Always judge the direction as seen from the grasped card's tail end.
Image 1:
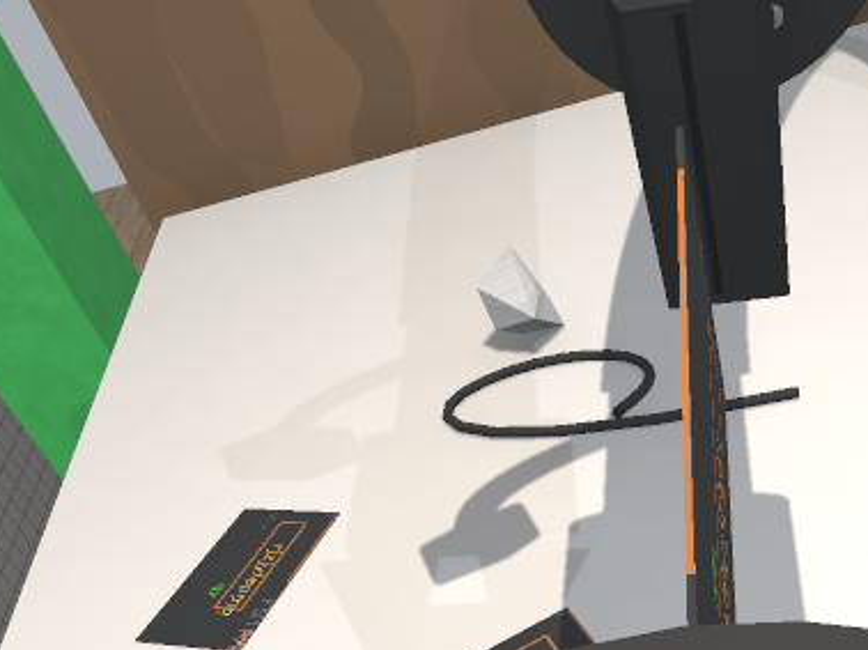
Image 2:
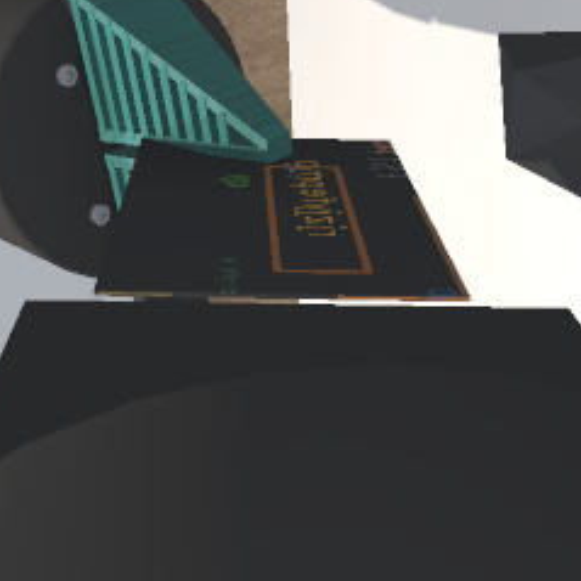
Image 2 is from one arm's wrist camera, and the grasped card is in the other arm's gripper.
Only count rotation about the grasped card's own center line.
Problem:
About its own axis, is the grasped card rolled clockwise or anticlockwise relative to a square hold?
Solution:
Anticlockwise

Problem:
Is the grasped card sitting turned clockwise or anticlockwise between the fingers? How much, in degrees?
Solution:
Anticlockwise, 10°
